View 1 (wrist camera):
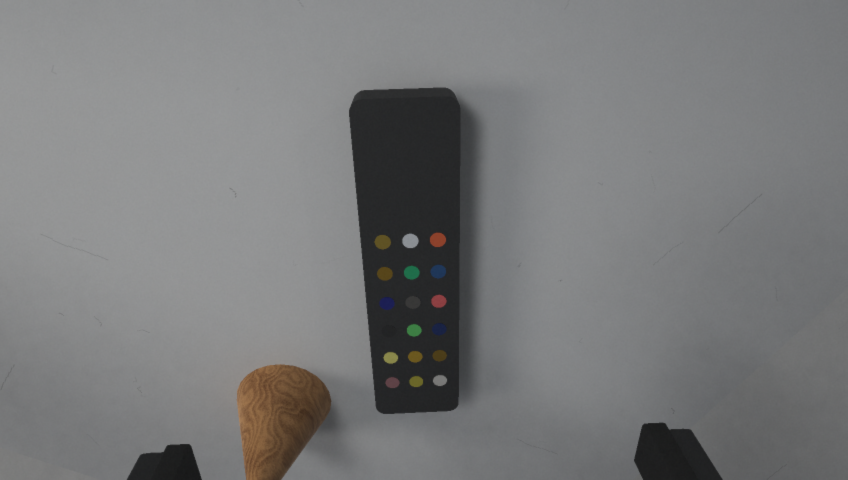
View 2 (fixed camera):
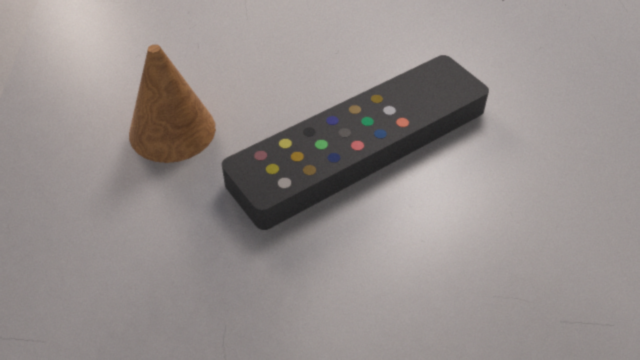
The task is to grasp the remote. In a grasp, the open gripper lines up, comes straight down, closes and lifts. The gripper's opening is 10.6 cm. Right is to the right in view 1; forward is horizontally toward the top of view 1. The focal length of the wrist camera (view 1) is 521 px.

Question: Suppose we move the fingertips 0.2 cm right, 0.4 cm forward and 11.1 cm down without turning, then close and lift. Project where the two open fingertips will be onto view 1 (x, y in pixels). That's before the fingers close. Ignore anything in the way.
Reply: (291, 237) and (538, 228)

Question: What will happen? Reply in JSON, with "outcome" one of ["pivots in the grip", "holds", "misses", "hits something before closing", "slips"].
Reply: {"outcome": "misses"}

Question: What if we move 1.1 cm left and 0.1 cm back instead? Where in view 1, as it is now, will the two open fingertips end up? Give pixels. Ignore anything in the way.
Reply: (149, 465) and (590, 445)

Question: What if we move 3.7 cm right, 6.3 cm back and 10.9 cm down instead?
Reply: (379, 361) and (597, 352)

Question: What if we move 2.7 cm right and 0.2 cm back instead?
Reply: (313, 463) and (745, 443)
